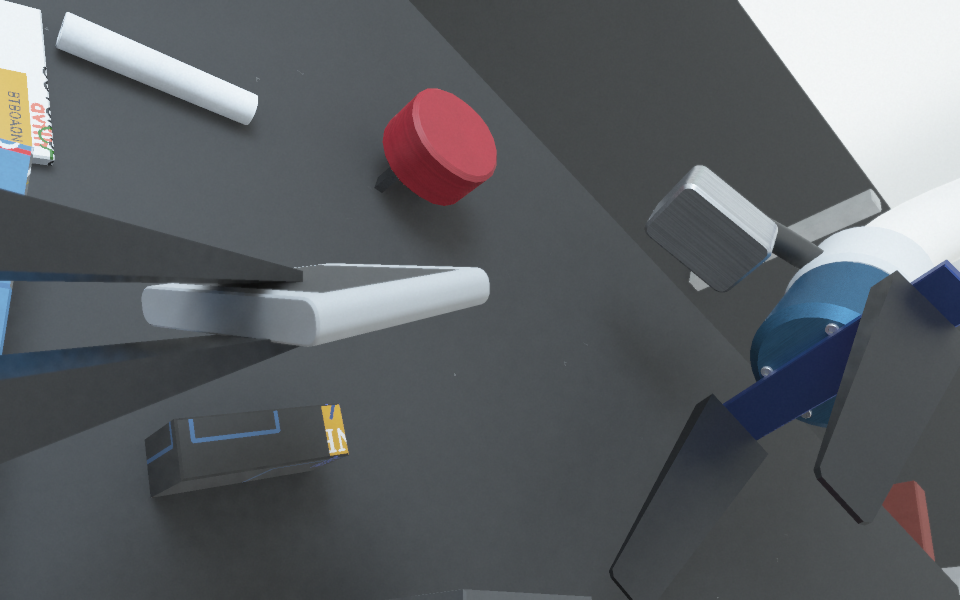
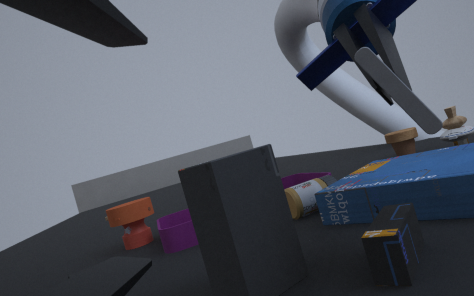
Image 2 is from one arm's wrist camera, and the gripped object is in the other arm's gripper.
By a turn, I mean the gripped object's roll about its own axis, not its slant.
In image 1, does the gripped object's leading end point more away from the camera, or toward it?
away

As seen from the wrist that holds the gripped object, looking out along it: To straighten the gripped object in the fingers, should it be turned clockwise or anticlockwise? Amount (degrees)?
anticlockwise, 3°

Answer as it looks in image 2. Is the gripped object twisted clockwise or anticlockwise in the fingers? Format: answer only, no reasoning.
anticlockwise

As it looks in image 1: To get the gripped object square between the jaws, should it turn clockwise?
no
